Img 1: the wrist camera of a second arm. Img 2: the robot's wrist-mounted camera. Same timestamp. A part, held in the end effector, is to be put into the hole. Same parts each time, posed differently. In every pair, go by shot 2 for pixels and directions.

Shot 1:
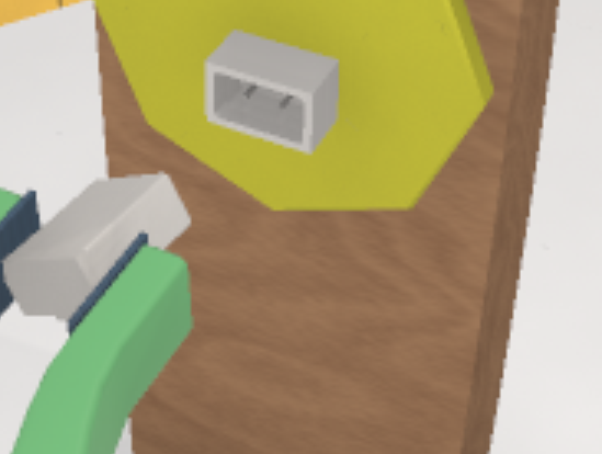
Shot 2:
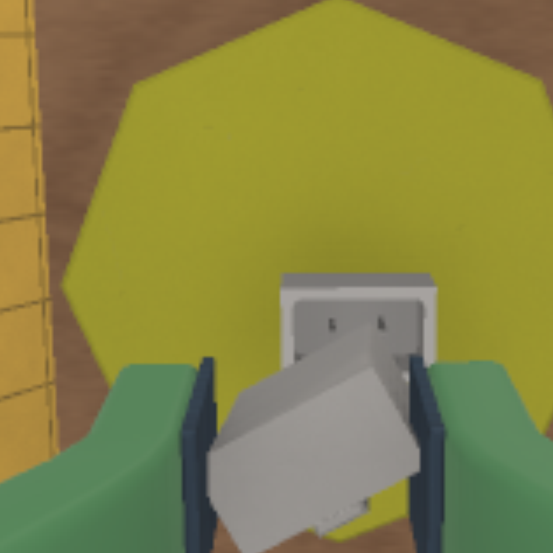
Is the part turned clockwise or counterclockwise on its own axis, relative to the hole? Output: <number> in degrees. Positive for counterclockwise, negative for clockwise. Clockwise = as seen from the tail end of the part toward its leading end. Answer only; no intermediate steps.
29

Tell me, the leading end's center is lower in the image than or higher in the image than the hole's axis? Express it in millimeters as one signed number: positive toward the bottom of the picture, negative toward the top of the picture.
-0.6

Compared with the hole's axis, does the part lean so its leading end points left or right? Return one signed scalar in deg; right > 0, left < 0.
4

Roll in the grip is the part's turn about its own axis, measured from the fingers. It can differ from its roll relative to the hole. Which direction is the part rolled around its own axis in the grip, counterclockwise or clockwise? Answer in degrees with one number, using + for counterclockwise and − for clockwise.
29

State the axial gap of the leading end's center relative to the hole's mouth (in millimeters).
26.9 mm

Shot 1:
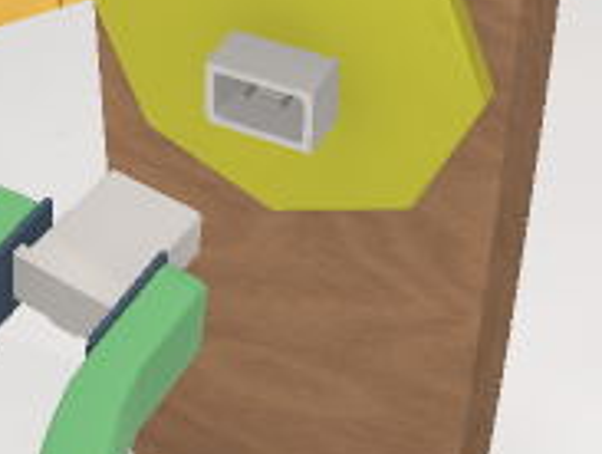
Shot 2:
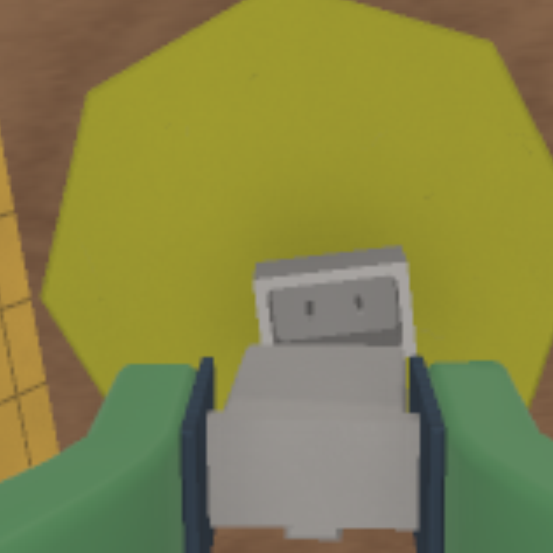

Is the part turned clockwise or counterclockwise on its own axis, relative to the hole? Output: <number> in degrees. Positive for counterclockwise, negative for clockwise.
-6

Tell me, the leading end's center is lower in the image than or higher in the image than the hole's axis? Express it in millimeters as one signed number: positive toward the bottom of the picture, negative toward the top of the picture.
-0.7

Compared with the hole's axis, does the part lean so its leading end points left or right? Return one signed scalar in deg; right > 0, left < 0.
3

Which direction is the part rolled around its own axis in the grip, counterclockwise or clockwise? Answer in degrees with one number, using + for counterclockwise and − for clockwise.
0

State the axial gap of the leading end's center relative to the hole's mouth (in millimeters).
28.1 mm
